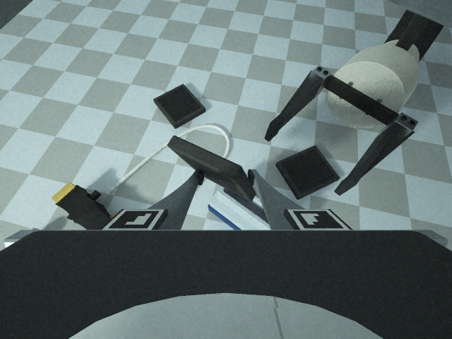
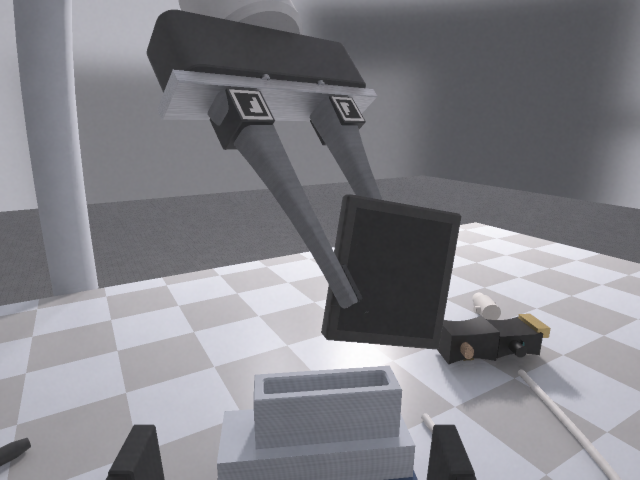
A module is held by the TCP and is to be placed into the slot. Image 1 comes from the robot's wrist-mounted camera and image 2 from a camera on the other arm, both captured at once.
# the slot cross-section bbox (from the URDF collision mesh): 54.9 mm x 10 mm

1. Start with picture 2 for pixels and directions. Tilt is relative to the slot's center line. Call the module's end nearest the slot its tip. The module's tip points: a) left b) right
a
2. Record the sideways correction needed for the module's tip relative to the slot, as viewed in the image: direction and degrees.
Right, 7.4°
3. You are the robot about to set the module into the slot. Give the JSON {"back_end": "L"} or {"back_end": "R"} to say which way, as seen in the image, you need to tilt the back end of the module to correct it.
{"back_end": "L"}
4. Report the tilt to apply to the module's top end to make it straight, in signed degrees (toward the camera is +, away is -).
+14.5°
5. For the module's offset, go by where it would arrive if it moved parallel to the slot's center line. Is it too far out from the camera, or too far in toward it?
Too far out from the camera, 7.7 mm.
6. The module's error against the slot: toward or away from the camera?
Away
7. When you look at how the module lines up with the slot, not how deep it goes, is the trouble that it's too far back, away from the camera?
Yes
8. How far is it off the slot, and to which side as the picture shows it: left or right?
23.4 mm to the right
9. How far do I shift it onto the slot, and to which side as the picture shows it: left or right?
23.4 mm to the left
